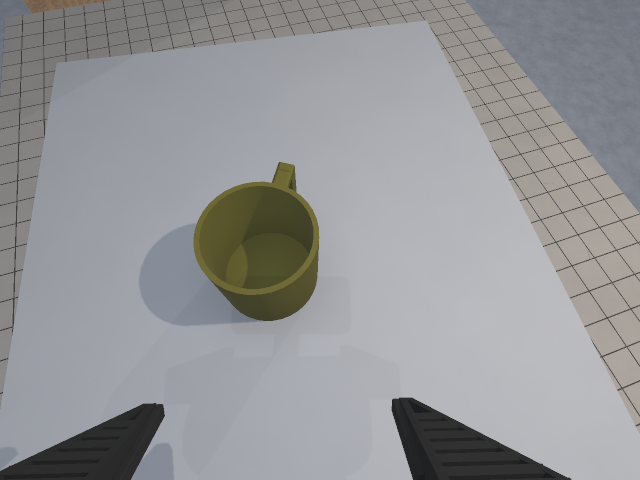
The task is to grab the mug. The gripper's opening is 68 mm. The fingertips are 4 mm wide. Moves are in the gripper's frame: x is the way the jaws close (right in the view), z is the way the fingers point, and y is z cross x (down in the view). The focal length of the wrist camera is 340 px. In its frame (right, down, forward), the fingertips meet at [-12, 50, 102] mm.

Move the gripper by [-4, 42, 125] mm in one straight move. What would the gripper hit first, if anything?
Nothing
